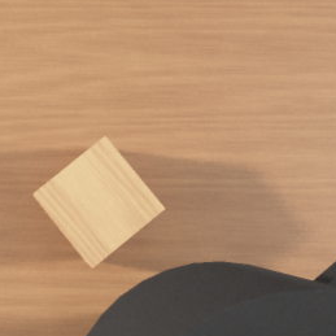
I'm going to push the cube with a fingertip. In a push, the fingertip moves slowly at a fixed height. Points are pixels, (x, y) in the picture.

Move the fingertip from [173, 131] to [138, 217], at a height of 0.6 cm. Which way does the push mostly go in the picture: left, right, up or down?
down

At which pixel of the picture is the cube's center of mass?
[93, 202]

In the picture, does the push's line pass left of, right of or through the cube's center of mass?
Right of it

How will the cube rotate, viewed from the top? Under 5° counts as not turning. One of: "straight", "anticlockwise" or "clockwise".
clockwise
